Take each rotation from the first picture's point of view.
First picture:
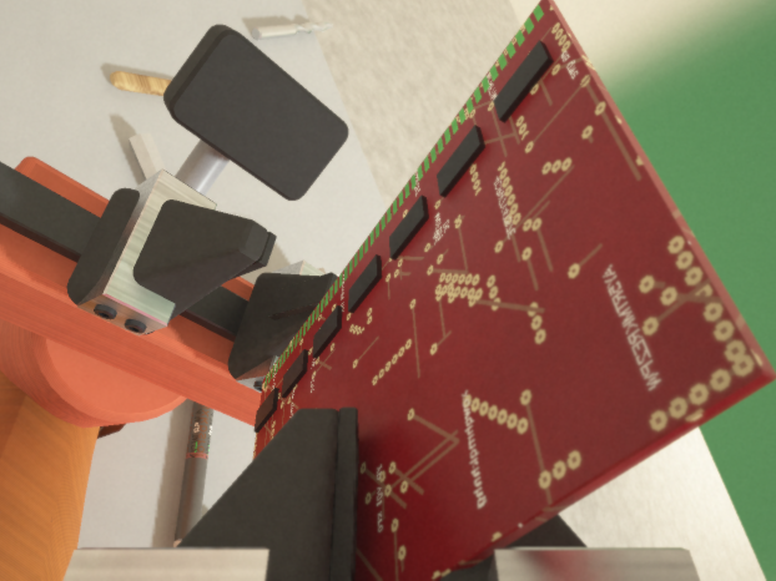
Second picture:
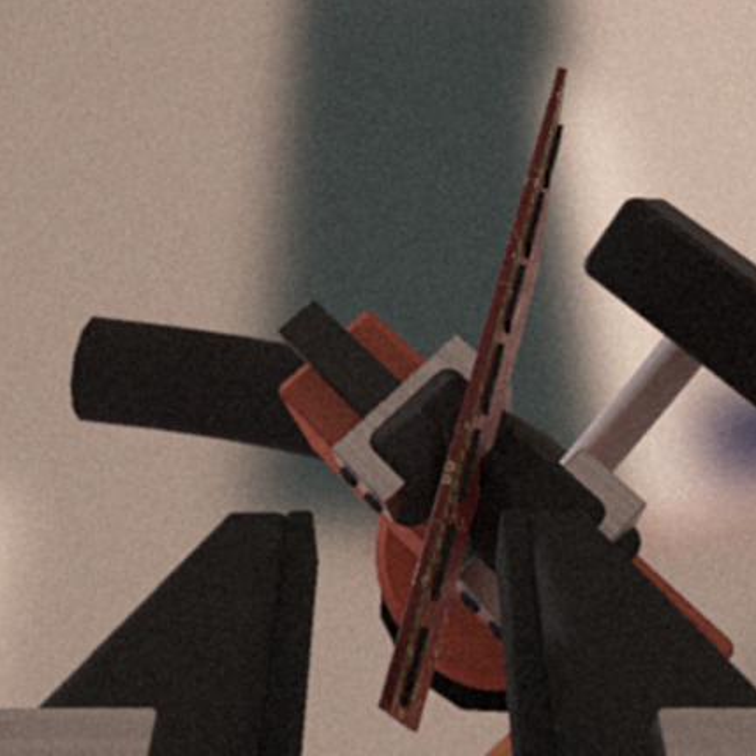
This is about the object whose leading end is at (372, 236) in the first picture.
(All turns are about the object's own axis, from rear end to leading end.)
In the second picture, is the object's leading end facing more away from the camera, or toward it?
Toward
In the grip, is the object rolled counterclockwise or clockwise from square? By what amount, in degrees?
30.3° clockwise
